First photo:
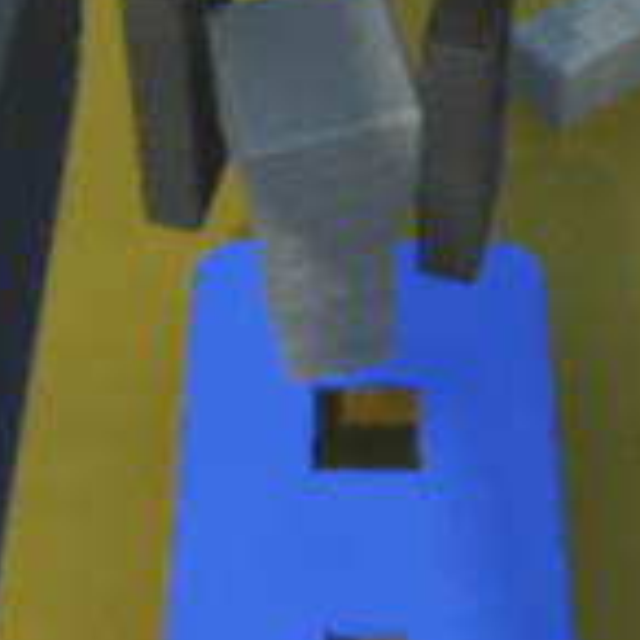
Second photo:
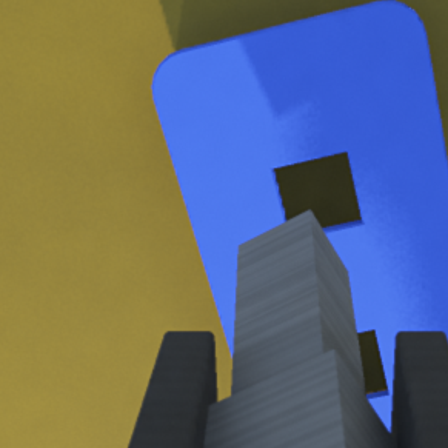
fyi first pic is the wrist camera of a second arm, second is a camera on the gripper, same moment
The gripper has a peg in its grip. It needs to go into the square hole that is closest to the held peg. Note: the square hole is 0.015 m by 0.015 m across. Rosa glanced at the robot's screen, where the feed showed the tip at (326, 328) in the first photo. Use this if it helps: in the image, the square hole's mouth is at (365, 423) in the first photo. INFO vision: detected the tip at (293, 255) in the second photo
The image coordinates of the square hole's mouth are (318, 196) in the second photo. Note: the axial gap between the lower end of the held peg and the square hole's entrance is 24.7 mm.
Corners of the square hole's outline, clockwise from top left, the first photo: (313, 379), (418, 379), (420, 470), (311, 469)
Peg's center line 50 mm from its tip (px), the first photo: (317, 127)
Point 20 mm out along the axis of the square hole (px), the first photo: (365, 338)
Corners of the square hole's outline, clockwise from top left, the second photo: (272, 169), (347, 151), (362, 223), (290, 239)
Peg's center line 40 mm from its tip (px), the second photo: (301, 404)
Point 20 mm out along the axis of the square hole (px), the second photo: (319, 230)
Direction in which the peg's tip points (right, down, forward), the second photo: [-0.04, -0.58, 0.81]
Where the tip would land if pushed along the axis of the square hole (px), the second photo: (295, 210)
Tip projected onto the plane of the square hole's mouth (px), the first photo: (328, 434)
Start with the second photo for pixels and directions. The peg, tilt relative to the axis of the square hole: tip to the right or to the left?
Left
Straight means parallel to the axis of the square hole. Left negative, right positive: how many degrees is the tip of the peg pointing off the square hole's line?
-2.1°
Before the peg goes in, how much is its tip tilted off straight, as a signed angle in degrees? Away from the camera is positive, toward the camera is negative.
-9.8°
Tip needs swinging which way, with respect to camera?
Away from the camera.
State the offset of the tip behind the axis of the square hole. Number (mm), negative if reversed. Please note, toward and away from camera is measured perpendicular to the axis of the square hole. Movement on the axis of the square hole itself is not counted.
3.0
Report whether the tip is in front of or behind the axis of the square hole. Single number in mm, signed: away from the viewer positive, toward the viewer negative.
3.0
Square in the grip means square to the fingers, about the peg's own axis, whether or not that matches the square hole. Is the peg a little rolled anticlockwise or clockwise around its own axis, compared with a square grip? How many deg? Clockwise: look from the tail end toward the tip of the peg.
Anticlockwise, 28.5°
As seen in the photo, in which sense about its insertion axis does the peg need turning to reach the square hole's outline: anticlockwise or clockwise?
clockwise
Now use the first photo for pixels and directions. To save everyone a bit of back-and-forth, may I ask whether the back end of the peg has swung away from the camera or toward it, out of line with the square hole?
Toward
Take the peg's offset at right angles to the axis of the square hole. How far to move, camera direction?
1.8 mm away from the camera.
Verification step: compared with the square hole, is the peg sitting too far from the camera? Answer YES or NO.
NO
